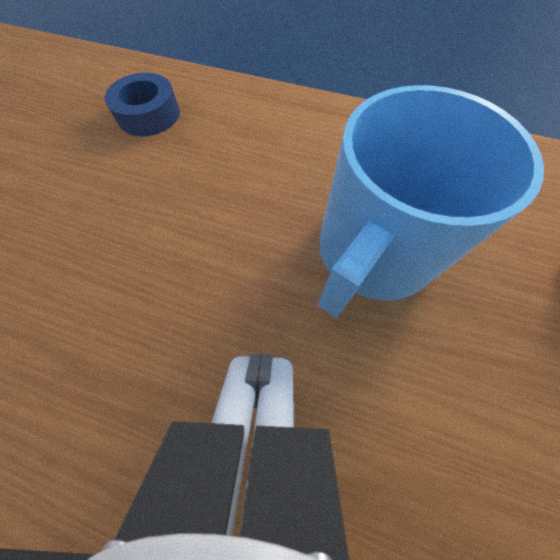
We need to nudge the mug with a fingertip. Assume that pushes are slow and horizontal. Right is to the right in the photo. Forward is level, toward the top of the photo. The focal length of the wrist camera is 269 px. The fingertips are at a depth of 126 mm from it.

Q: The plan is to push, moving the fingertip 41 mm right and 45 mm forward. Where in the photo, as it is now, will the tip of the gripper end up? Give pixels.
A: [340, 278]

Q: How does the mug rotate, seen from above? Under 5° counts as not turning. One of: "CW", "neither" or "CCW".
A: neither
